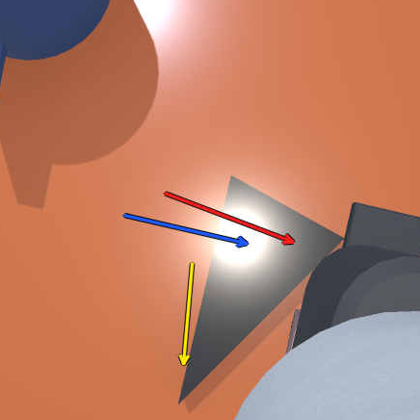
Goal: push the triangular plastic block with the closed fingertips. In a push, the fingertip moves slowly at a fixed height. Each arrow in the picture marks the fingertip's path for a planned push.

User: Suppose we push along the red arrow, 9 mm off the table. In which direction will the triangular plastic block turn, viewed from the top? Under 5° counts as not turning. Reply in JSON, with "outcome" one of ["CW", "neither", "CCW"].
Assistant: {"outcome": "CW"}
